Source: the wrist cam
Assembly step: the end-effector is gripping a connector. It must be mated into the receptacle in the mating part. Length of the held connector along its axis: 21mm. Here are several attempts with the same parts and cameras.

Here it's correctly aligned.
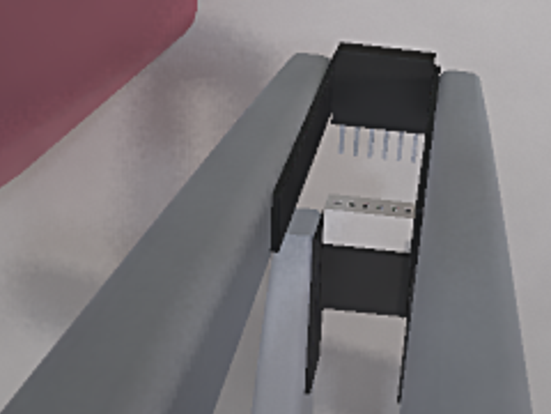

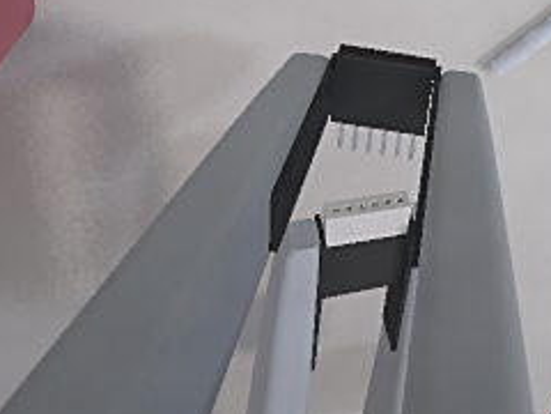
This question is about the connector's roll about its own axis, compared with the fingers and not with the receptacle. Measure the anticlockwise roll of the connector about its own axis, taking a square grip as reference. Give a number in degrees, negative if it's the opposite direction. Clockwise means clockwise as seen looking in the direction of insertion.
-1.0
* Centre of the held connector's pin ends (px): (375, 152)
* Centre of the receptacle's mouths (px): (368, 204)
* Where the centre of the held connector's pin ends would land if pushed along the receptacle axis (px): (365, 225)
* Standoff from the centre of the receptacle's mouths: 18.2 mm

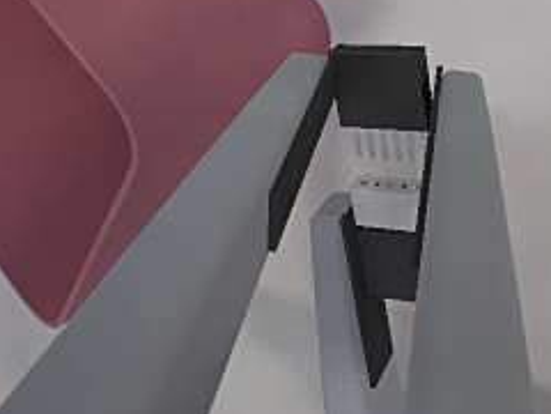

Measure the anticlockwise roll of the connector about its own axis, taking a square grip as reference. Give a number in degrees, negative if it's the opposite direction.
-16.8
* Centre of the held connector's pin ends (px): (392, 159)
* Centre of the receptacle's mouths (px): (397, 185)
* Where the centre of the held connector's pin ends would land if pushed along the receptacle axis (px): (396, 185)
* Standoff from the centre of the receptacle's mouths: 5.2 mm

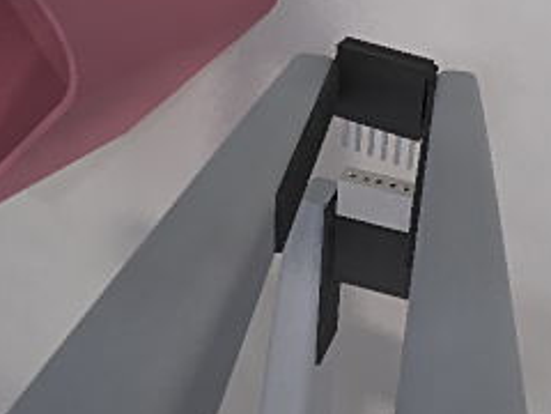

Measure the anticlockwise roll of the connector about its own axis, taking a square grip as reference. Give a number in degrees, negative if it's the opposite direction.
-18.6
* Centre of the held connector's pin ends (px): (376, 157)
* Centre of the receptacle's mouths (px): (386, 183)
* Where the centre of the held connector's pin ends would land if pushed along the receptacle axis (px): (374, 185)
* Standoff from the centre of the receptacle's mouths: 6.1 mm

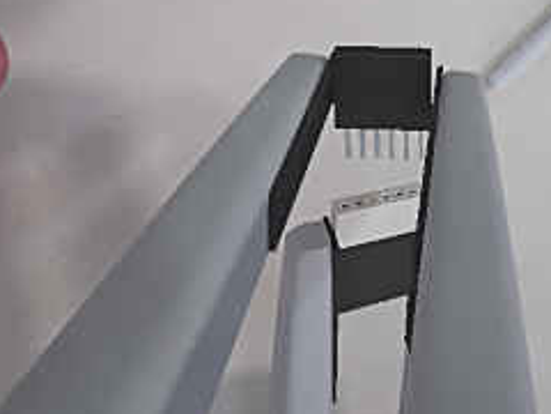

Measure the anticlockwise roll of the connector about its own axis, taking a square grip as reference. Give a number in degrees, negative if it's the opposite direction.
0.0
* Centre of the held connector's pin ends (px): (384, 157)
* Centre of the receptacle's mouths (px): (378, 197)
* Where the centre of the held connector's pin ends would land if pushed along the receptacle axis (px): (382, 206)
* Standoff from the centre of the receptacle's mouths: 10.3 mm
